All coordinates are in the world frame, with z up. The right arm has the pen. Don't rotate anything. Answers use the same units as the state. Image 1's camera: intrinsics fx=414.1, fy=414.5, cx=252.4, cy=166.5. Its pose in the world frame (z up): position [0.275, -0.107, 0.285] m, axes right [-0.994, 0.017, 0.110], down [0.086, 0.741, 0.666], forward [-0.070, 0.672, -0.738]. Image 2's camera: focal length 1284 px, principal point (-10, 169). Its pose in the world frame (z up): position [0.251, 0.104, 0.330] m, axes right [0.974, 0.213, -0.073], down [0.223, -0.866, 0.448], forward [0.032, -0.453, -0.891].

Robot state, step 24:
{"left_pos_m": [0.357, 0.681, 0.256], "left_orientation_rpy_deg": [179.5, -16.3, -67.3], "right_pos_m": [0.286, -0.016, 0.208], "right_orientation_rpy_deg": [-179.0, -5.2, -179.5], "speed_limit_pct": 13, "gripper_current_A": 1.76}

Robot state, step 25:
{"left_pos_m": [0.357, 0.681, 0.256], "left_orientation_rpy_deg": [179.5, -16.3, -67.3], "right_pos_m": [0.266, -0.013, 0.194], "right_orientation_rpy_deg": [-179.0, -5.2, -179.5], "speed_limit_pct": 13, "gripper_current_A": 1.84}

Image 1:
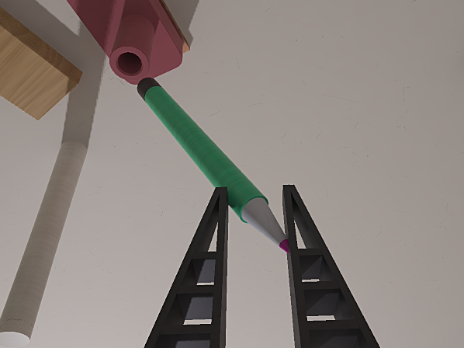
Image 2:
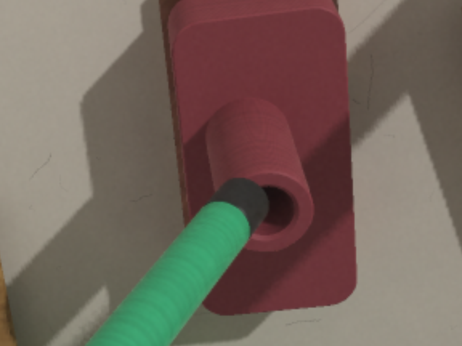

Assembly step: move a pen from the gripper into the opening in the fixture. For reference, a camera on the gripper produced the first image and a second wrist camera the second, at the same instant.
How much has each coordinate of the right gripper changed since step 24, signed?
[-0.020, 0.003, -0.014]
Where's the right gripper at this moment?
[0.266, -0.013, 0.194]
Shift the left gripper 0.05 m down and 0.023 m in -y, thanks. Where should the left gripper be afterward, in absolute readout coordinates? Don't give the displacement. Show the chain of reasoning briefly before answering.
Now at [0.357, 0.681, 0.256]
Move by [0.000, -0.023, -0.050]
x: 0.357 + 0.000 = 0.357
y: 0.681 - 0.023 = 0.658
z: 0.256 - 0.050 = 0.206
Answer: [0.357, 0.658, 0.206]
